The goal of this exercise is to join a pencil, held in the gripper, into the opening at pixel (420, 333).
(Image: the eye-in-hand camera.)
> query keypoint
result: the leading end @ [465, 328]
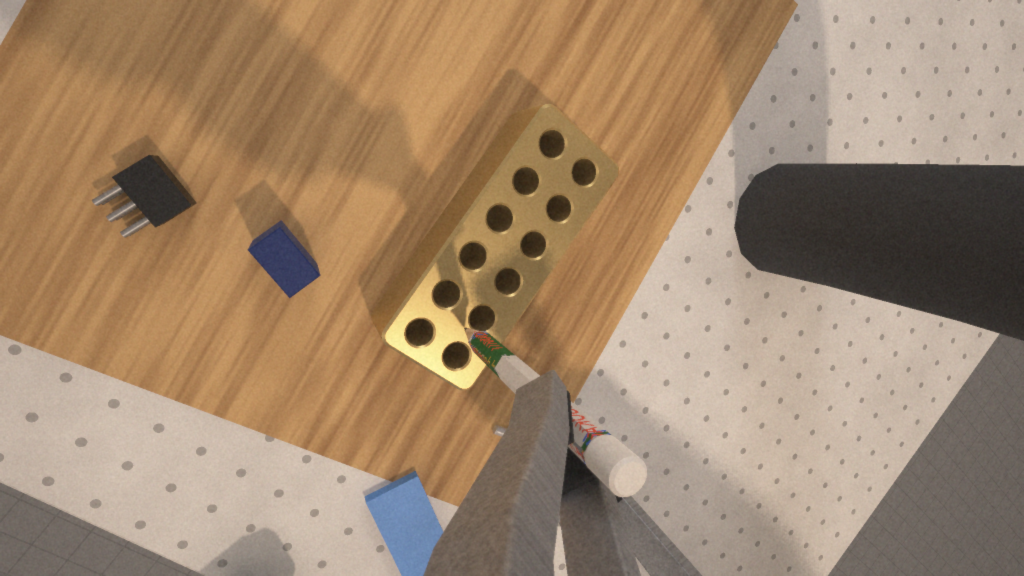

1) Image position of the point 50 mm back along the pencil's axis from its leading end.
[499, 359]
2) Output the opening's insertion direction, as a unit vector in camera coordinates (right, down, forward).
[-0.34, -0.18, 0.92]
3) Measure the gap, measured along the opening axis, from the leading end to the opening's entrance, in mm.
1.4 mm
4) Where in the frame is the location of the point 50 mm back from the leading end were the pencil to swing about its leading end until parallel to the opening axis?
[499, 359]
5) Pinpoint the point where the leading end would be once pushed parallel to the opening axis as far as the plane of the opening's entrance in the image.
[464, 327]
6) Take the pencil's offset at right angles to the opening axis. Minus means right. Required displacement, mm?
21.2 mm
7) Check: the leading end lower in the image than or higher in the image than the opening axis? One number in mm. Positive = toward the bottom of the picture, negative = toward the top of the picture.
-0.6
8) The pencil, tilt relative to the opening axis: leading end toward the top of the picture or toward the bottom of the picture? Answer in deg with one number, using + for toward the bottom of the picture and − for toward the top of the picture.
0
